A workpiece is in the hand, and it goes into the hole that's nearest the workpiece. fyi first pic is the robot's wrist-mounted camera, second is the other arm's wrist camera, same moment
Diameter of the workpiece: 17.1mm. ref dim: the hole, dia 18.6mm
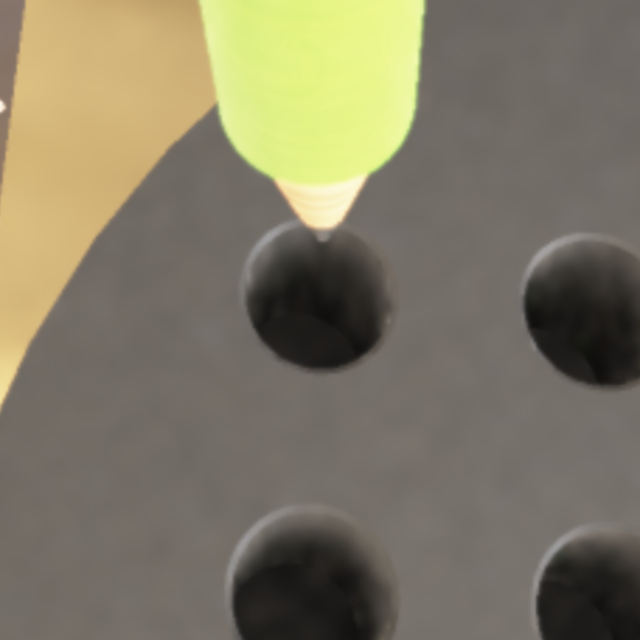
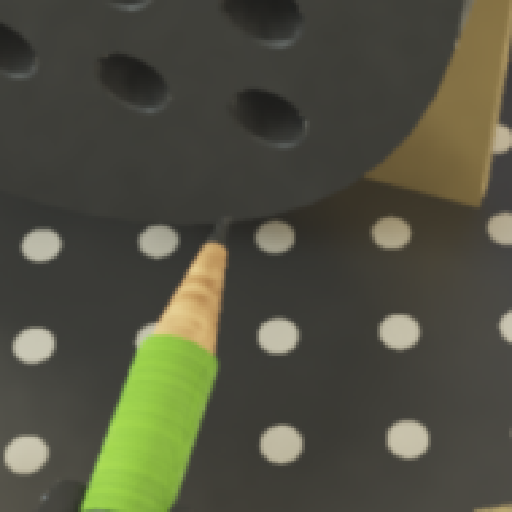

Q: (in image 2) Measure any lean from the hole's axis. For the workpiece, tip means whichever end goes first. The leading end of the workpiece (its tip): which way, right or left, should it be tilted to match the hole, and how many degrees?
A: Right, 5°

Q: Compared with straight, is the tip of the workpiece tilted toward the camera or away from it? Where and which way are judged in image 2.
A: The tip is tilted 2° away from the camera.

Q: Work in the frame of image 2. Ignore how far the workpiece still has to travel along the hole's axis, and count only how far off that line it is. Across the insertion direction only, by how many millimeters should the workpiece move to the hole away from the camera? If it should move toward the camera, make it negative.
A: +3.7 mm

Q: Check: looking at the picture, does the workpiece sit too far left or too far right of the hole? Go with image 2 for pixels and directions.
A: Too far right

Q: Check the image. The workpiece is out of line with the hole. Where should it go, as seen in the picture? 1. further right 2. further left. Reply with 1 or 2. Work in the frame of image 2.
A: 2

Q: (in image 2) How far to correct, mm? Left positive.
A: 0.8 mm
